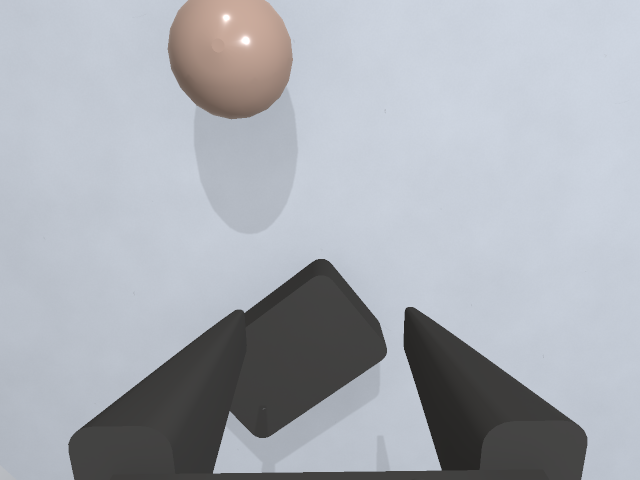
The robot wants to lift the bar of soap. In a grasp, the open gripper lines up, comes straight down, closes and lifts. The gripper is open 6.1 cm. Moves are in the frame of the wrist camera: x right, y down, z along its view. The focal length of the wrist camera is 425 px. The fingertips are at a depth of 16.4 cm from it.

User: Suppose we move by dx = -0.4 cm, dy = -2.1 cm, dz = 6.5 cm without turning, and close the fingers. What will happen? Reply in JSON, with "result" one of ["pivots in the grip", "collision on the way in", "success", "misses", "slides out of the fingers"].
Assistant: {"result": "slides out of the fingers"}

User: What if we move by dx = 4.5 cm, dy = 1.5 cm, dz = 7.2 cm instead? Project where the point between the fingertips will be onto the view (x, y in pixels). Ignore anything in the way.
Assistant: (404, 328)

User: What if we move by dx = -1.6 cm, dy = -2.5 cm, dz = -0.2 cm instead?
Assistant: (282, 265)

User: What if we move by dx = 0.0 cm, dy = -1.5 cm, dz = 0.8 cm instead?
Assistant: (324, 287)

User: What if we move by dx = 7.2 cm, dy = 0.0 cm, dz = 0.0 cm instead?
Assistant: (510, 328)
